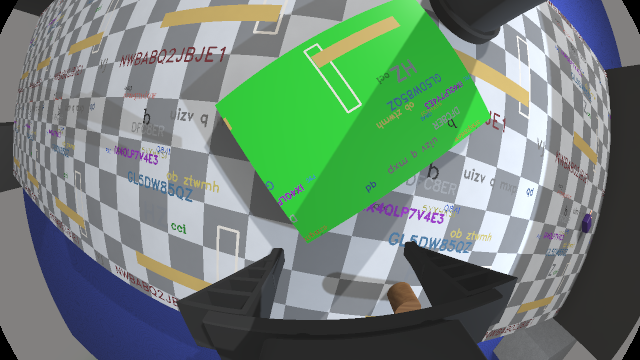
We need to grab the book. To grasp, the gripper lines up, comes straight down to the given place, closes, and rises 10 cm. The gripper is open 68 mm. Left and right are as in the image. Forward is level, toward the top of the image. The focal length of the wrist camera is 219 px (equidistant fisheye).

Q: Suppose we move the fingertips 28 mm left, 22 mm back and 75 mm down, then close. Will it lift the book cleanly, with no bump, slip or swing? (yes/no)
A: no

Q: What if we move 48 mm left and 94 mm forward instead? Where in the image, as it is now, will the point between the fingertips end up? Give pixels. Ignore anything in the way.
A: [255, 79]

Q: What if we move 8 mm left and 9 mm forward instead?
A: [330, 239]

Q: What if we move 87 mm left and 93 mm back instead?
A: [229, 344]

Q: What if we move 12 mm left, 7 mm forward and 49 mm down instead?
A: [323, 214]

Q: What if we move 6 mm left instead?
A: [334, 253]

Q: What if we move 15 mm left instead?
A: [317, 253]

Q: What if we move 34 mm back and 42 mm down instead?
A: [338, 266]

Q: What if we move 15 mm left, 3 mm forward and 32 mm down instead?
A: [319, 228]
